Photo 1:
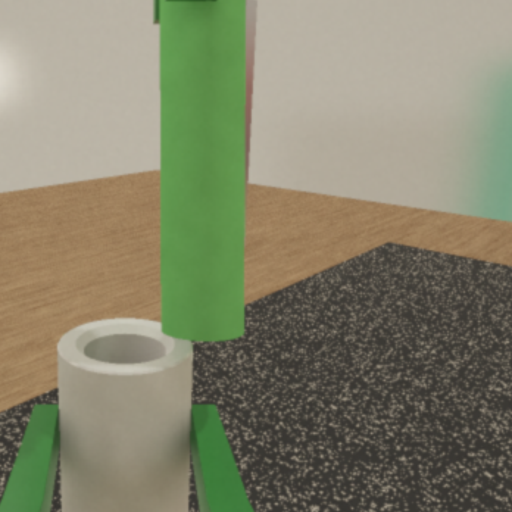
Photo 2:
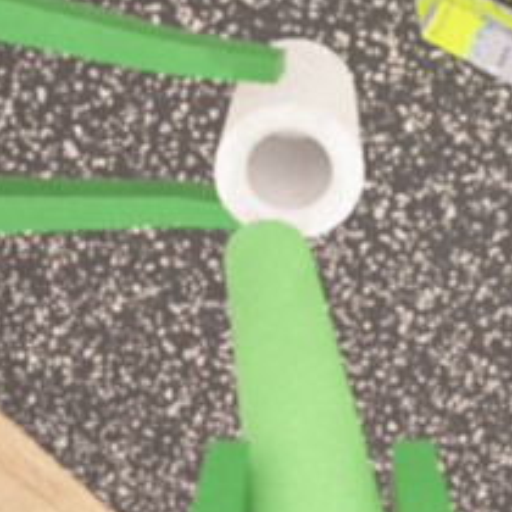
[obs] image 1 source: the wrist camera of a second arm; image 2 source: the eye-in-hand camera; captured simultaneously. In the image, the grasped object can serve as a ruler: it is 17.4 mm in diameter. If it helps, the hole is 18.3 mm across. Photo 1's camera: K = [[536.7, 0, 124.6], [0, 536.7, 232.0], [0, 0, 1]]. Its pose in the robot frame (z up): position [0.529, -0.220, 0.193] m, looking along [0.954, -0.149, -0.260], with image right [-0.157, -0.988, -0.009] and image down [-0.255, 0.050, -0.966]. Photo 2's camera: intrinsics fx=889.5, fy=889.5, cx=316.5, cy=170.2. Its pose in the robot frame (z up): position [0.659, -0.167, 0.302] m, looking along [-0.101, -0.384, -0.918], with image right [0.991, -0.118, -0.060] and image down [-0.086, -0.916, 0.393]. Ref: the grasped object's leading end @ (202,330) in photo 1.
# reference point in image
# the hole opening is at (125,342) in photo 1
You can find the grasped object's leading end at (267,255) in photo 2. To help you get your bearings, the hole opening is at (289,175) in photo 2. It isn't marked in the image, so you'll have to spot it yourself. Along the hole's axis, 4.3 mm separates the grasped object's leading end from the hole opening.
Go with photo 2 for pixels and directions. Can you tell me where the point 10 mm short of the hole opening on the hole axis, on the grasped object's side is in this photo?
(287,196)
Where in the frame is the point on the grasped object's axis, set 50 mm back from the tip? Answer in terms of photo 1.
(202,90)
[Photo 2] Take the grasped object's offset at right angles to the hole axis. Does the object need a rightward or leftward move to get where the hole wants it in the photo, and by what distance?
Rightward, 3 mm
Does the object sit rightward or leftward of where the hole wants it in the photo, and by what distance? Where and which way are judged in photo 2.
Leftward, 3 mm
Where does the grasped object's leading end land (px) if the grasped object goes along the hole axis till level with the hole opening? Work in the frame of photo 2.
(268,245)
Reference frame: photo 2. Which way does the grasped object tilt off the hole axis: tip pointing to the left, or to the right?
Left
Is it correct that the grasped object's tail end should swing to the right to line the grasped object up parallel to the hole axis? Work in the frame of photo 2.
No
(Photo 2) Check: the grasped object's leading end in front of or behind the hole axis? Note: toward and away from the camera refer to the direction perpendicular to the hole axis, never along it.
Behind
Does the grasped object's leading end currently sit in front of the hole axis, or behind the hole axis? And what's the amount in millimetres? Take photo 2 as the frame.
Behind, 16 mm
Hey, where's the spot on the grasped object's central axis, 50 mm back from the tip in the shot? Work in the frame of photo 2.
(297,414)
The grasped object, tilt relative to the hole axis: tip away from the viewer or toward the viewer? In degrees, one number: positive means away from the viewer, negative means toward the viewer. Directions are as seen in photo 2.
1
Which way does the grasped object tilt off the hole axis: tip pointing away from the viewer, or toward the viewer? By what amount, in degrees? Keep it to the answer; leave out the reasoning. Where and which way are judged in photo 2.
Away, 1°
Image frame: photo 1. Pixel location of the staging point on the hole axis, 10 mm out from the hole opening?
(125,298)
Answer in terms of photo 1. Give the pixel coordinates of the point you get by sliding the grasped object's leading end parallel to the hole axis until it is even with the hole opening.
(201,349)
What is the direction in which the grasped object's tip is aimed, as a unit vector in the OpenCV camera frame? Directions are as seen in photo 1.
[0.01, 1.00, 0.06]
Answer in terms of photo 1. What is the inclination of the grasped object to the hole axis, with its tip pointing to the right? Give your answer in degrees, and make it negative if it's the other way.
1
